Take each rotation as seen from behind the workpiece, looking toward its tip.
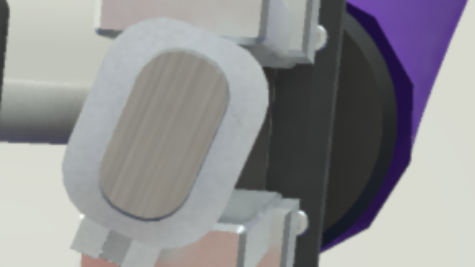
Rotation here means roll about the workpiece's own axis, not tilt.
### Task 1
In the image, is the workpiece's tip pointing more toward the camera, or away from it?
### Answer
Toward

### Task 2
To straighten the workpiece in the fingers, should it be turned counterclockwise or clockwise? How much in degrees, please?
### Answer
Clockwise, 18.6°
